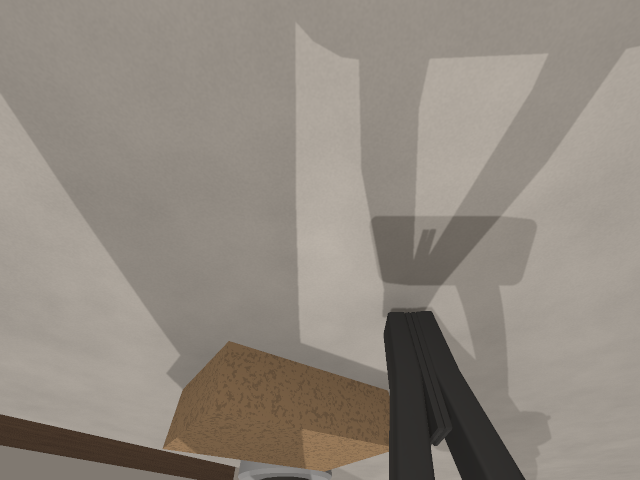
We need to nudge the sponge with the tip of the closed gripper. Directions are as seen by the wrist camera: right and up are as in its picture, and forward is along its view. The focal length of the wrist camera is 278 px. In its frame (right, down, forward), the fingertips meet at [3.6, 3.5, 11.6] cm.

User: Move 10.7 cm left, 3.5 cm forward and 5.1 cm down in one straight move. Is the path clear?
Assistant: No

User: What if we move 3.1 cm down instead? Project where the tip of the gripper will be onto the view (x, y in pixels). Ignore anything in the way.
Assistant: [406, 398]

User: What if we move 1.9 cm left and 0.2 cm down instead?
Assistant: [361, 328]

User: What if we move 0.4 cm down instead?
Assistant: [406, 333]
